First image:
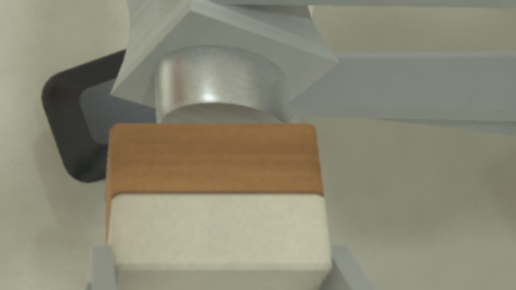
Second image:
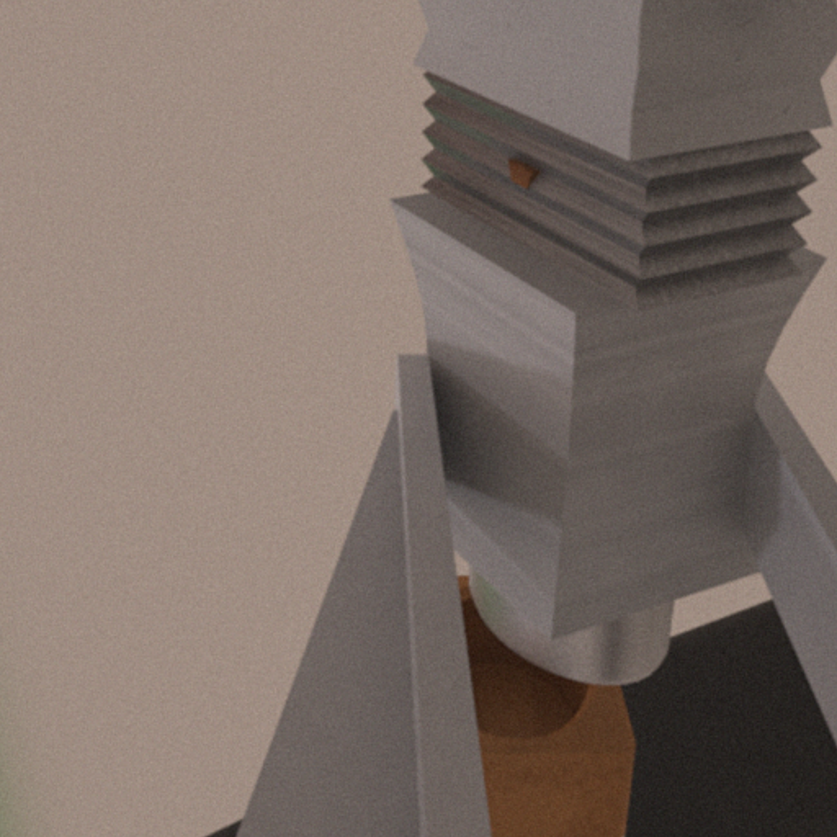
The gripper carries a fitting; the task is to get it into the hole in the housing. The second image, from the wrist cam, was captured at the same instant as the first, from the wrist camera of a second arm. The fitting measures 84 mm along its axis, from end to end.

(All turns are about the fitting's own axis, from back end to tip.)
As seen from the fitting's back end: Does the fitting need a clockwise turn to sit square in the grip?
Yes

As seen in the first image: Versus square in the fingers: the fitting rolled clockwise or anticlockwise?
Clockwise

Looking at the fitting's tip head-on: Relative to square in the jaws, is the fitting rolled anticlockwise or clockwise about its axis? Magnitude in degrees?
27° clockwise
